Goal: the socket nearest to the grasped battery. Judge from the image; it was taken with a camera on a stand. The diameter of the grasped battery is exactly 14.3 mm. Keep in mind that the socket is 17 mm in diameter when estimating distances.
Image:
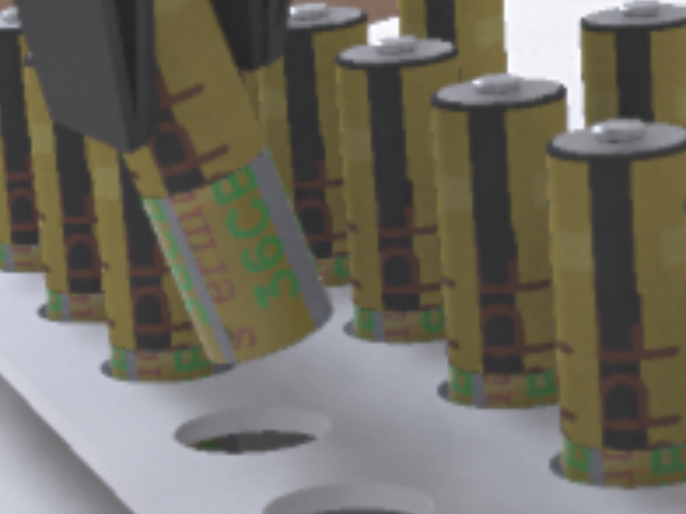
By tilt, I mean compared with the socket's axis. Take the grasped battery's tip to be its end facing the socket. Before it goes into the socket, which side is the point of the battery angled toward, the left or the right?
It's angled toward the right.

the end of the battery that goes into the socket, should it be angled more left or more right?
left

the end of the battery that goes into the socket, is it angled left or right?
right

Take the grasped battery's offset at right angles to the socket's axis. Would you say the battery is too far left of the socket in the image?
No

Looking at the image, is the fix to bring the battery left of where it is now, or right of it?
The fix is to bring it left.

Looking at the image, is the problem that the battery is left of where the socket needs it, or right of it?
It's right of it.

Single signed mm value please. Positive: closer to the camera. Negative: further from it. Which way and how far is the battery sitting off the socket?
3

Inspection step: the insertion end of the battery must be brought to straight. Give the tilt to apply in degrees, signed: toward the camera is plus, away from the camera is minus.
2.6°

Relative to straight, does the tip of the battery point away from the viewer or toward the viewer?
away
